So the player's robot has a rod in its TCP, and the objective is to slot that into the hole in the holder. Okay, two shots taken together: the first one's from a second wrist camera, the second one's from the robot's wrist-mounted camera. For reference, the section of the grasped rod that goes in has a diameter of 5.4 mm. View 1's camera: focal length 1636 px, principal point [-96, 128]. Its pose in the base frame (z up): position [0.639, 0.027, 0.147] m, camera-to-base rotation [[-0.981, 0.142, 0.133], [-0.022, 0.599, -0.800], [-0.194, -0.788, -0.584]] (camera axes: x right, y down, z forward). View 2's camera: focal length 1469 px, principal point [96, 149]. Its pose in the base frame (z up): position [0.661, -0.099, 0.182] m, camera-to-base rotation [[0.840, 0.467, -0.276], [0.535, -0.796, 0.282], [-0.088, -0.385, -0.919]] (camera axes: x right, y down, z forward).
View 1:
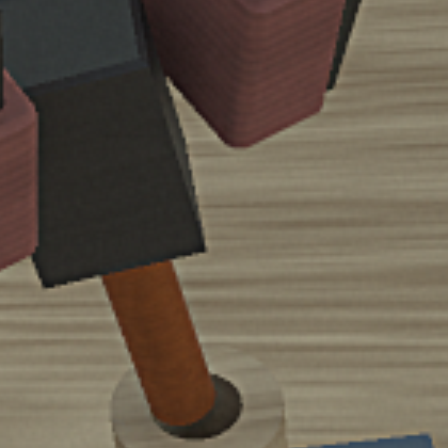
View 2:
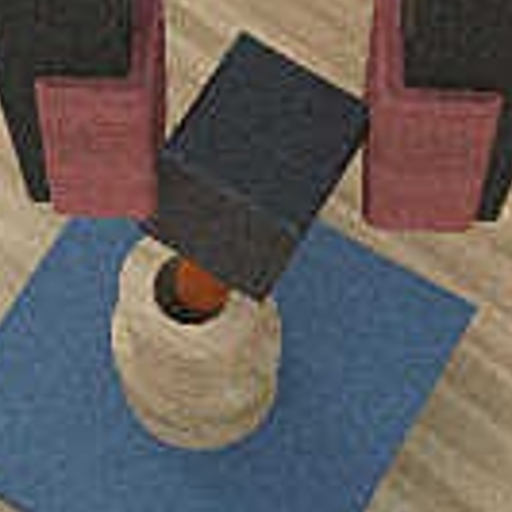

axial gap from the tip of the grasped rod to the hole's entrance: 1.6 mm
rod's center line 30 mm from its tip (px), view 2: [253, 173]
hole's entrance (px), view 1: [196, 405]
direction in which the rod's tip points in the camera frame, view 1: [0.32, 0.73, 0.61]
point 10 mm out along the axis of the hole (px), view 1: [184, 316]
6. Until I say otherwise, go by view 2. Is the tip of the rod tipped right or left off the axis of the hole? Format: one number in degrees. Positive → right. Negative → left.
-8
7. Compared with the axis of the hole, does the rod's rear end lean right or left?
right
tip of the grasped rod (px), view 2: [203, 283]
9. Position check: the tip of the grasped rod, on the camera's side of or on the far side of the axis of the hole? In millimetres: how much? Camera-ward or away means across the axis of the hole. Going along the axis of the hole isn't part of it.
camera's side, 0.1 mm
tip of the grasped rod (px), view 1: [182, 398]
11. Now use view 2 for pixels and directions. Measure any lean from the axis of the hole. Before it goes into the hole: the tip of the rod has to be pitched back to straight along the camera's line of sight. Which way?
Toward the lens
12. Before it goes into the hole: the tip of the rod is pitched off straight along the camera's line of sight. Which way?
Away from the lens
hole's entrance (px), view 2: [191, 288]
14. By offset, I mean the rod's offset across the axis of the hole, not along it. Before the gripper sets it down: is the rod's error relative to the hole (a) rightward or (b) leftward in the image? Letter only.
a
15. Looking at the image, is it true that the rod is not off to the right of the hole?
No
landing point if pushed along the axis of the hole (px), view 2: [204, 288]
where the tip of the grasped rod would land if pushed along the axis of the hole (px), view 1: [183, 412]
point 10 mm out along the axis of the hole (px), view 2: [188, 255]
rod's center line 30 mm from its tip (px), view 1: [85, 125]
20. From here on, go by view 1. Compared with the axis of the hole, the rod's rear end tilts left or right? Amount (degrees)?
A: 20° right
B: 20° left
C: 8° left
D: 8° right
C
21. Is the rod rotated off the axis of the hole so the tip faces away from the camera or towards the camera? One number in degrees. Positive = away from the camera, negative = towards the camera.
4
